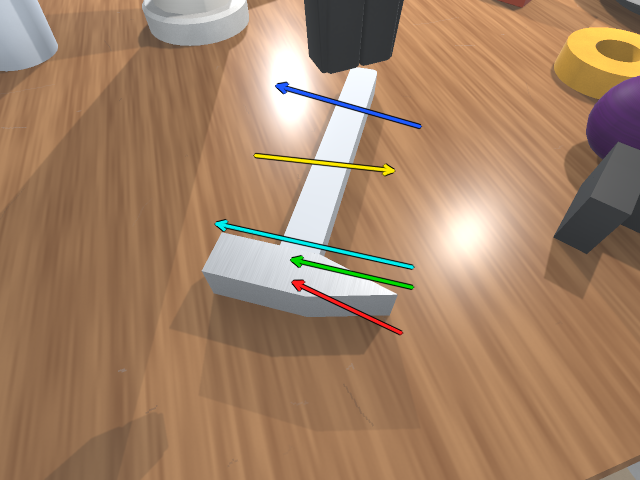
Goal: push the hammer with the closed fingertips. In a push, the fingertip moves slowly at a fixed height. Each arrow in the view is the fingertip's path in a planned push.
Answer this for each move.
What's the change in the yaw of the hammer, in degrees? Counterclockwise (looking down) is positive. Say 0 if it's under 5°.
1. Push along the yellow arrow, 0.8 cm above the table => -34
